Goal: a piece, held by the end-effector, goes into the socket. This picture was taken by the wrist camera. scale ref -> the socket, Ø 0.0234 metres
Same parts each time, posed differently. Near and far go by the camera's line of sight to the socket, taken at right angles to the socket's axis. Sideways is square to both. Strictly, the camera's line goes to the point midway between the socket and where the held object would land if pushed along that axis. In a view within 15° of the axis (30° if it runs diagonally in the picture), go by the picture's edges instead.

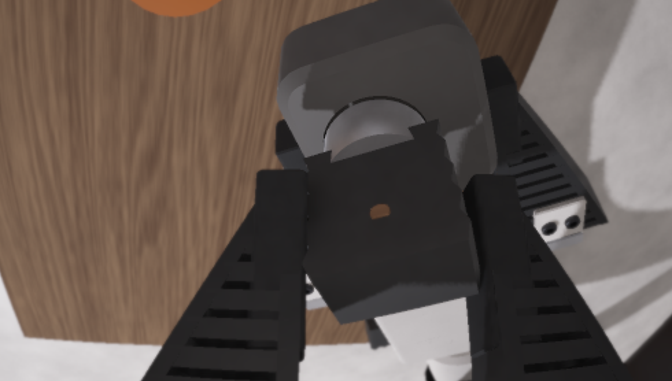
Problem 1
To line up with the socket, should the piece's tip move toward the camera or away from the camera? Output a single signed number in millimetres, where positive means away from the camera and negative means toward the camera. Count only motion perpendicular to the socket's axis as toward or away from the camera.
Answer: 0.0

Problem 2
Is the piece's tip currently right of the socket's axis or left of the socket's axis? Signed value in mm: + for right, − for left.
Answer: 0.0

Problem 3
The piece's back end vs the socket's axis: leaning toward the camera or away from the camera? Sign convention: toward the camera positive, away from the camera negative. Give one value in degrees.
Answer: 0

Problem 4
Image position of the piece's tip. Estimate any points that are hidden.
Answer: (376, 141)

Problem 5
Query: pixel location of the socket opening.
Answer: (376, 140)

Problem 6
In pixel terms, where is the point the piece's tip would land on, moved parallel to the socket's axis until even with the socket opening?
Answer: (376, 140)

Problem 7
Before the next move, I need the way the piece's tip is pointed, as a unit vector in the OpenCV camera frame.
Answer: [0.02, -0.71, 0.70]

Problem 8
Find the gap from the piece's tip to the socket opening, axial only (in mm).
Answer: 0.2 mm

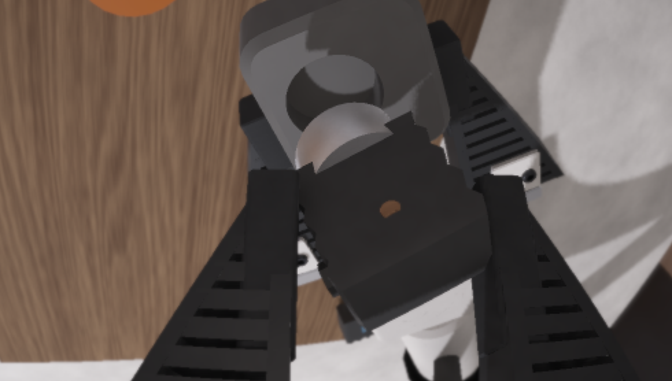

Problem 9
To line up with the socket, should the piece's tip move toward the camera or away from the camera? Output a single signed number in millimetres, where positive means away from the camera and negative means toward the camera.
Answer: -3.7

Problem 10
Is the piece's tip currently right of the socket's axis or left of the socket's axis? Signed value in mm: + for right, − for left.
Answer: -1.1

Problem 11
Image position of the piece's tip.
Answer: (344, 146)

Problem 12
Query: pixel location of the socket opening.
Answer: (335, 99)

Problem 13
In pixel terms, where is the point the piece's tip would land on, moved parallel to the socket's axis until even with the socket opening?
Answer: (334, 113)

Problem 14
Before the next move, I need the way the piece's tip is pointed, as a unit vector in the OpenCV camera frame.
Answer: [-0.28, -0.64, 0.72]

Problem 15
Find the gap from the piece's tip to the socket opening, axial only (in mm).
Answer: 13.4 mm

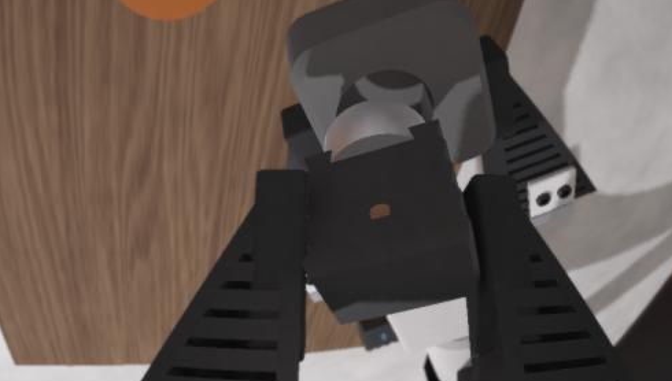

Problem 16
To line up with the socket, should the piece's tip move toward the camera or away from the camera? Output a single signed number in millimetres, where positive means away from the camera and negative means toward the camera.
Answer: 0.0

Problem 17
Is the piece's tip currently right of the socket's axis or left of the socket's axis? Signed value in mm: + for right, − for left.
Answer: -4.0

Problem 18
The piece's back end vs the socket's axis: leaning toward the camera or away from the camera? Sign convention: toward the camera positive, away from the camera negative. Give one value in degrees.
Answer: 0

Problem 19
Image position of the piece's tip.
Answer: (376, 141)

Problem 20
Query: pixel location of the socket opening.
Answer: (386, 114)

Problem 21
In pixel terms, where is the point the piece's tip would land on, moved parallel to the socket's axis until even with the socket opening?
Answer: (369, 120)

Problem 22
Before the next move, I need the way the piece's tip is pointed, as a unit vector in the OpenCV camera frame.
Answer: [0.02, -0.71, 0.70]

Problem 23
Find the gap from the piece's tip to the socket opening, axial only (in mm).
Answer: 8.1 mm

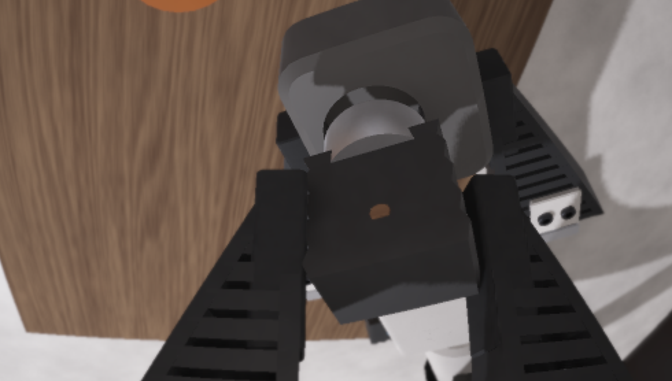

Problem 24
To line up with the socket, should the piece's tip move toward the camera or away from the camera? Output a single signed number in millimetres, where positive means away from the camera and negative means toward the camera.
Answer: 0.0

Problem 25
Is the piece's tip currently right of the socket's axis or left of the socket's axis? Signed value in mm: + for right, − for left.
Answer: 0.0

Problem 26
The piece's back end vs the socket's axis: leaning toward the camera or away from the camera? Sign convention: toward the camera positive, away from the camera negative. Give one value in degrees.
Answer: 0

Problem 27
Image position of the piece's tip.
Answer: (376, 141)

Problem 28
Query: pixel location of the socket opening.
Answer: (375, 129)

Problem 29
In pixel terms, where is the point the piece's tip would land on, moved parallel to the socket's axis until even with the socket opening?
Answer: (375, 129)

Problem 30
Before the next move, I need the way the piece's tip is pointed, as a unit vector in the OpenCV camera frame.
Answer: [0.02, -0.71, 0.70]

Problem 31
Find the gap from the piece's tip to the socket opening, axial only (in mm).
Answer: 4.2 mm

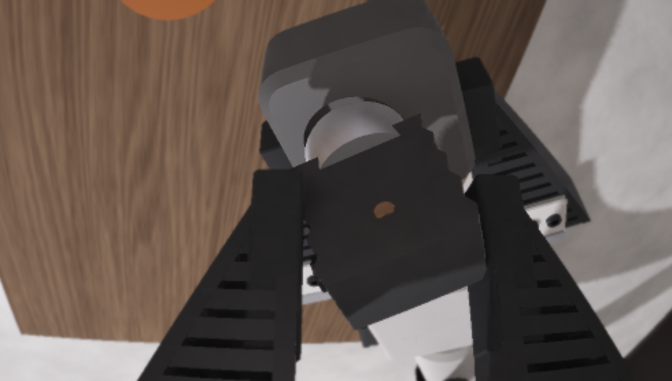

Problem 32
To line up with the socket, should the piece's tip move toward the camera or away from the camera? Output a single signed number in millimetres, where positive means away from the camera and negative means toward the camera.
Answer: 1.9

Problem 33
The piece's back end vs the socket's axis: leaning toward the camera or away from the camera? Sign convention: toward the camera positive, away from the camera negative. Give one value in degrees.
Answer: 1

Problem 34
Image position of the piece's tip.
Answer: (356, 144)

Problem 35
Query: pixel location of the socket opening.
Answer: (355, 139)

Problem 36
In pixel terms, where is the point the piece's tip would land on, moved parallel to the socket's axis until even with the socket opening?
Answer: (355, 133)

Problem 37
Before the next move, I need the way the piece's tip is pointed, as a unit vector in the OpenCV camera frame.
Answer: [-0.16, -0.67, 0.73]

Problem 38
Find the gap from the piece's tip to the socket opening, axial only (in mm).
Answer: 4.0 mm

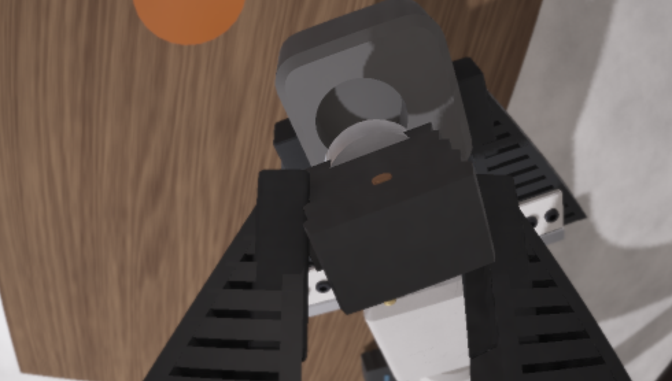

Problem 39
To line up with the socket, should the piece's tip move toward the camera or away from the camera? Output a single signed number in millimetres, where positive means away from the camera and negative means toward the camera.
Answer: -3.6

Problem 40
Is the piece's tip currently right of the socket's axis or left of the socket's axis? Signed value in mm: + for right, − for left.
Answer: 0.4

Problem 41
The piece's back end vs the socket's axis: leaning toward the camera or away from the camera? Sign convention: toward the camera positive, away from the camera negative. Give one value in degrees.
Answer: 12

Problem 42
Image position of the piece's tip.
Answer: (374, 168)

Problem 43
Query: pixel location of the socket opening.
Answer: (362, 121)

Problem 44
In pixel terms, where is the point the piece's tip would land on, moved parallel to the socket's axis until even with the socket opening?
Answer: (366, 133)

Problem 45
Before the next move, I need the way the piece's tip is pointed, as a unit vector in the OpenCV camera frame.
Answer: [0.01, -0.38, 0.92]

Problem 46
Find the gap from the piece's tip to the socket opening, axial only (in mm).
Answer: 17.1 mm
